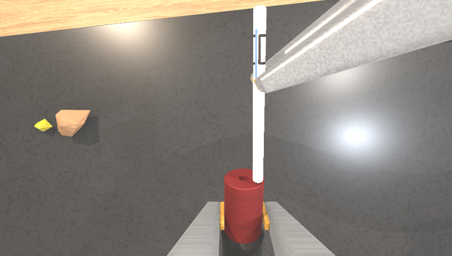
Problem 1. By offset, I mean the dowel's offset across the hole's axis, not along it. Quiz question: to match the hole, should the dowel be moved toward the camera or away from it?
Away from it

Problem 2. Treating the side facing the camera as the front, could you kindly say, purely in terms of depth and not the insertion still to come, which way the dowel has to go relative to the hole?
Toward the back

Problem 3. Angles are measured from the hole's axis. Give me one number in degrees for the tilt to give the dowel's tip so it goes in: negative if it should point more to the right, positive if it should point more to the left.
+2°

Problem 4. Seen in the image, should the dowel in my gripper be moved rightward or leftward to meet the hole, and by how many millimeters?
Leftward, 6 mm

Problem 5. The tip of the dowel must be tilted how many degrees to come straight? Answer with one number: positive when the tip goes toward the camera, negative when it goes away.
+2°
